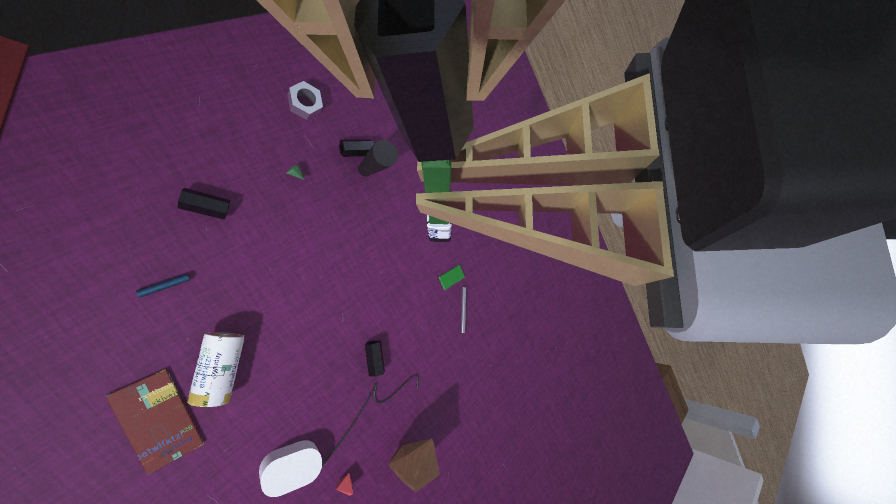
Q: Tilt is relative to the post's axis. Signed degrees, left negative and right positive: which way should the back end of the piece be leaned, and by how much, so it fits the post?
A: +7°
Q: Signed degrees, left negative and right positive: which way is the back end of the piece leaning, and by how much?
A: -7°
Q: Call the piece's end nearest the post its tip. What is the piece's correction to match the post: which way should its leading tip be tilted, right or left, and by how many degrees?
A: Left, 7 degrees
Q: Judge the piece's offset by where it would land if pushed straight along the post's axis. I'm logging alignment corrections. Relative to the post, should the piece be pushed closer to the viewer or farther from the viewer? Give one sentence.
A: It should be pushed farther from the viewer.
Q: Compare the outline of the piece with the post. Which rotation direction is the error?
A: Counterclockwise
